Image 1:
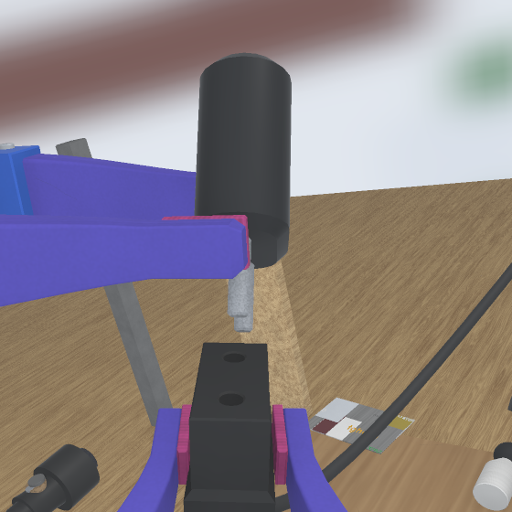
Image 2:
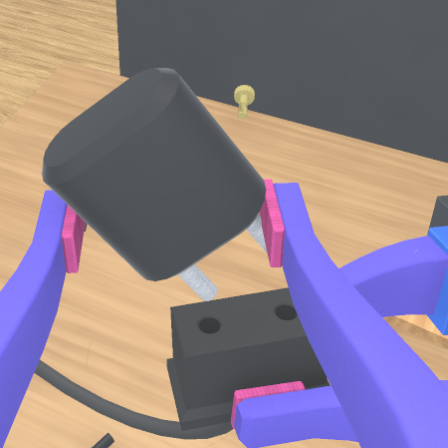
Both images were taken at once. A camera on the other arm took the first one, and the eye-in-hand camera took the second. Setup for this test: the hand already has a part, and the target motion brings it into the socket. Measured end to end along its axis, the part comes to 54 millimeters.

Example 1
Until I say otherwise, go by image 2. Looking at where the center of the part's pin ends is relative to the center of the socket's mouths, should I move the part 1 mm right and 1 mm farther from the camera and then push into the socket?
Not yet. That move goes the wrong way. Swing the part's tail end 32° right and 11° farther from the camera, pivoting on its tip. Roll it 3° counterclockwise, as seen from its tail end. Move the part 1 mm right and 1 mm closer to the camera. Then slide it straight in.
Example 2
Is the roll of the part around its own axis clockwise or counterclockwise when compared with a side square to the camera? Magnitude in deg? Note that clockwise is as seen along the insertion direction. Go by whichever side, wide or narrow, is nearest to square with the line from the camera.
16° clockwise
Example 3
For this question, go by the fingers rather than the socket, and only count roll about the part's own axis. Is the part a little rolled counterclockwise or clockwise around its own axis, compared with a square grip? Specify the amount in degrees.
9° counterclockwise
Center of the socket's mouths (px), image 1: [232, 376]
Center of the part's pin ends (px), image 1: [240, 324]
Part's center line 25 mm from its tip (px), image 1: [244, 213]
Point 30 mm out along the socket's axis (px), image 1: [233, 245]
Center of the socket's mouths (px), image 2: [248, 317]
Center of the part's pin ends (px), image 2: [243, 272]
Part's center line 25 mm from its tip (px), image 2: [183, 206]
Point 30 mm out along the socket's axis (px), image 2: [249, 214]
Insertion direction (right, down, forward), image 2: [0.05, 0.91, 0.42]
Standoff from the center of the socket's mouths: 12 mm
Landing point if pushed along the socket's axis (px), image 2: [243, 313]
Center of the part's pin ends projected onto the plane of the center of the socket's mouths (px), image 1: [240, 374]
